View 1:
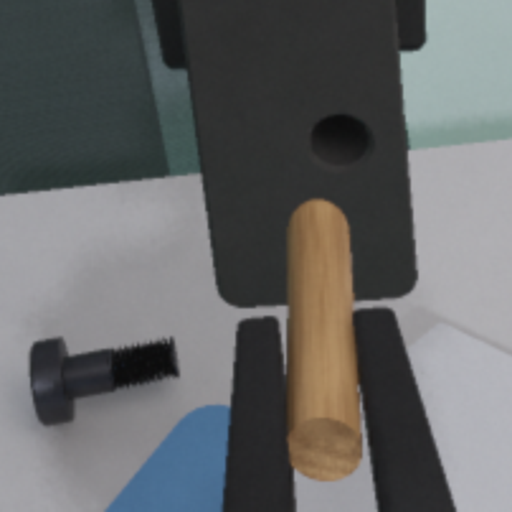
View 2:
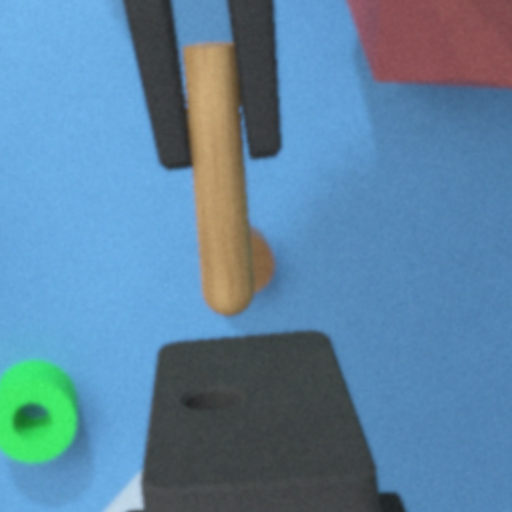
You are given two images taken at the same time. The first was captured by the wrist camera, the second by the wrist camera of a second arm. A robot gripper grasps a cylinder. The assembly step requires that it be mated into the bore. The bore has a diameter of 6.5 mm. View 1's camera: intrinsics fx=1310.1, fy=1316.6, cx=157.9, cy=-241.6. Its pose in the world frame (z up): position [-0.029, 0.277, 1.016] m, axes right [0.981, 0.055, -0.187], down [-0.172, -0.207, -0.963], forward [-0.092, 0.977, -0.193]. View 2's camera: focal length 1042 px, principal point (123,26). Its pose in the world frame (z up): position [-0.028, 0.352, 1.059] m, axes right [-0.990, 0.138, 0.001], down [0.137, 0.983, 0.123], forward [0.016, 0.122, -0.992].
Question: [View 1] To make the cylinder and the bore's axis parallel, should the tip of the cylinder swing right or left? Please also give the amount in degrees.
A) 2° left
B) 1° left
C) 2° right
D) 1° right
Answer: A

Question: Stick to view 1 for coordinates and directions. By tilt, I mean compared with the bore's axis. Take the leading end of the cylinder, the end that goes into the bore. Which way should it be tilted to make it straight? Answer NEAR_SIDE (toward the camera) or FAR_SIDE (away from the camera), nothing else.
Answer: NEAR_SIDE

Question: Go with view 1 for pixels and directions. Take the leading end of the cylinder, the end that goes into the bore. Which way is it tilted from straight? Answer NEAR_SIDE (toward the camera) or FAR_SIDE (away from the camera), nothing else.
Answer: FAR_SIDE

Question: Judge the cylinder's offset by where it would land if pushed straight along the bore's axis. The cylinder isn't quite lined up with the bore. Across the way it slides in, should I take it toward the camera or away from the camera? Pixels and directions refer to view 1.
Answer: toward
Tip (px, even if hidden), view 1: (317,214)
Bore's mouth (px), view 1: (339,143)
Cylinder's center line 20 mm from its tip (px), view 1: (321,346)
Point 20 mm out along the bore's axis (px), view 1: (353,265)
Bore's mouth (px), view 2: (212,397)
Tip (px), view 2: (230,314)
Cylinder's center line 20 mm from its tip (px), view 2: (217,148)
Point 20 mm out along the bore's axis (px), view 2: (193,227)
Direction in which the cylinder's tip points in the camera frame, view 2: [0.08, 0.99, 0.08]
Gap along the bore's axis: 8.8 mm
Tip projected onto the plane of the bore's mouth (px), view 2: (238,387)
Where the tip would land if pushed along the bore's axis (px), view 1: (313,163)

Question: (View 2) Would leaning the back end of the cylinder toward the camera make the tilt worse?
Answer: Yes

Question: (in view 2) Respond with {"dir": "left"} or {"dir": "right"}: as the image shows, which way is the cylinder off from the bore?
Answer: {"dir": "right"}

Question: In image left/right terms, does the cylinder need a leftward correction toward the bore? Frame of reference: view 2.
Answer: Yes
